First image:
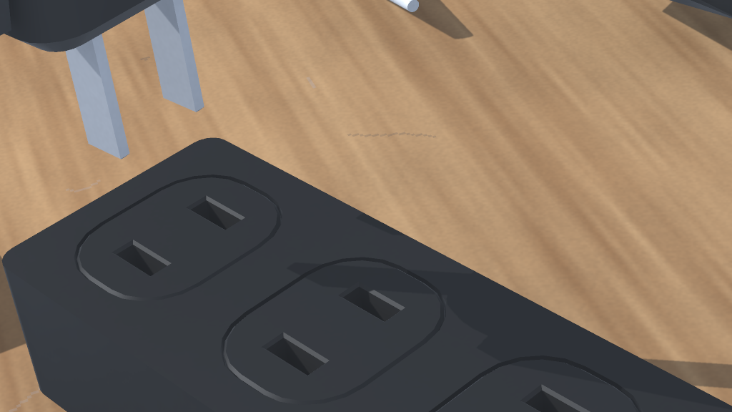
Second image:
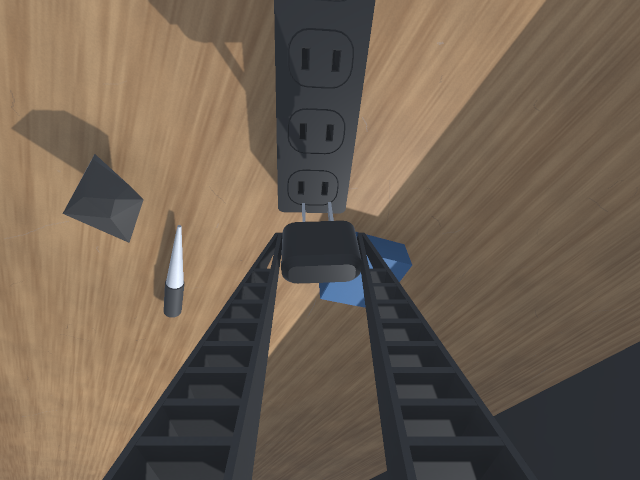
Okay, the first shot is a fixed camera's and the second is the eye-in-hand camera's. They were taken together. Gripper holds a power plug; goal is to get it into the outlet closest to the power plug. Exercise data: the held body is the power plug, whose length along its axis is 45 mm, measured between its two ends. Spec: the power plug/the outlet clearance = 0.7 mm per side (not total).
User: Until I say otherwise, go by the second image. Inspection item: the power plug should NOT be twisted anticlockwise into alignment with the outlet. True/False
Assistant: True

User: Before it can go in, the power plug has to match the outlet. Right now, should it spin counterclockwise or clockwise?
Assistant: clockwise

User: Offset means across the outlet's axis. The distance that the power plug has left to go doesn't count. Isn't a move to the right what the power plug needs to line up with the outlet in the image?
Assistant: No
